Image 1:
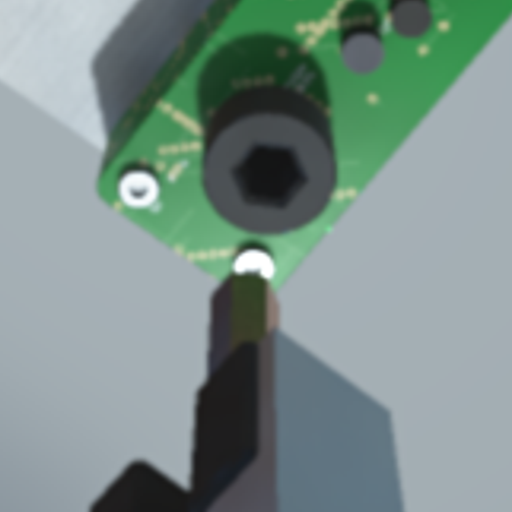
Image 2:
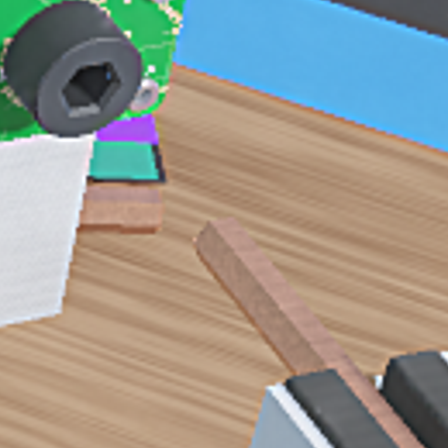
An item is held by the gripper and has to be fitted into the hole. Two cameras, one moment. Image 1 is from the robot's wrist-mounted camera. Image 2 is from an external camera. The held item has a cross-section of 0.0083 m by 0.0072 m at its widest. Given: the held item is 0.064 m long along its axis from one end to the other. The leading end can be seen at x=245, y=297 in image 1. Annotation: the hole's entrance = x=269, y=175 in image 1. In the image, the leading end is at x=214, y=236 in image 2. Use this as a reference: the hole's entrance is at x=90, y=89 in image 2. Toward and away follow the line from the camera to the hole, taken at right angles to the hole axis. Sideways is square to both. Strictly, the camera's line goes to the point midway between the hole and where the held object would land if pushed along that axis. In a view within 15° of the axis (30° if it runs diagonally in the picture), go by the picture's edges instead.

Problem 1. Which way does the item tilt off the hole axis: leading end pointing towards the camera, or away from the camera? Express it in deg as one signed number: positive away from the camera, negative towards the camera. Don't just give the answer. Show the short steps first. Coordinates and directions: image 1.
Leading end at x=245, y=297
10 mm back along its center line: x=244, y=337
If it were straight, that would be at x=244, y=337
The difference has a component of 0.0 px away from the camera
At about 7.82 px/mm, that's 0.0 / 7.82 = 0.0 mm
Its tail end leans asin(0.0 / 10) = 0° that way
Answer: 0
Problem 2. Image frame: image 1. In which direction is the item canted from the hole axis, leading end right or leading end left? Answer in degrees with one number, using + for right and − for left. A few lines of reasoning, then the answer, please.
Leading end at x=245, y=297
10 mm back along its center line: x=244, y=337
If it were straight, that would be at x=244, y=337
The difference has a component of 0.0 px left
At about 8.8 px/mm, that's 0.0 / 8.8 = 0.0 mm
Its tail end leans asin(0.0 / 10) = 0° that way
Answer: 0
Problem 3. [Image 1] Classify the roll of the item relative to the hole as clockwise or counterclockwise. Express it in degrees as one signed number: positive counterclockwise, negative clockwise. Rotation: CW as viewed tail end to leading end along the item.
-2
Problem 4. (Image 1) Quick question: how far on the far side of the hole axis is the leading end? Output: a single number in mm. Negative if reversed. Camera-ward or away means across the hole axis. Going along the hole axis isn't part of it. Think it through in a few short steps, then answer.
Image 1: leading end at x=245, y=297, hole at x=269, y=175
Image 2: leading end at x=214, y=236, hole at x=90, y=89
Let g be the gap along the axis, d the offset away from image 1's camera, and s the offset to the right in image 1
s ≈ -3.1 mm
In image 1 it looks 14.6 mm out along the axis: 0.39 g + 0.92 d + 0.02 s = 14.6
In image 2 it looks 28.4 mm out along the axis: 0.73 g + 0.02 d - 0.68 s = 28.4
Solving: g = 36.0 mm, d = 0.7 mm
Answer: 0.7
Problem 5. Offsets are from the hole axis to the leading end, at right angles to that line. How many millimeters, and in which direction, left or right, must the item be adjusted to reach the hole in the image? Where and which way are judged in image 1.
3.1 mm, right
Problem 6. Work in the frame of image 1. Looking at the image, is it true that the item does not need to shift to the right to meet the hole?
No
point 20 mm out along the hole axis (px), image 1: x=270, y=235
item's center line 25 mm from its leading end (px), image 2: x=299, y=340
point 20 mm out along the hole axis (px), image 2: x=151, y=165
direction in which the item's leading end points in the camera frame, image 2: [-0.37, -0.62, 0.69]
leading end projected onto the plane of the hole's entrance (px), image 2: x=102, y=97
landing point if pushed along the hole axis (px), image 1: x=247, y=180
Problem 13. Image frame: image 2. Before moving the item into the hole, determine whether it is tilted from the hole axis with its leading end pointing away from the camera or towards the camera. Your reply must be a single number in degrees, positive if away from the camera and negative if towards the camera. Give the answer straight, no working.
0
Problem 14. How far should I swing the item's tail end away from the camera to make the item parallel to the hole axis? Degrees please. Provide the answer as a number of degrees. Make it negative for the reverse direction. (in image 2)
0
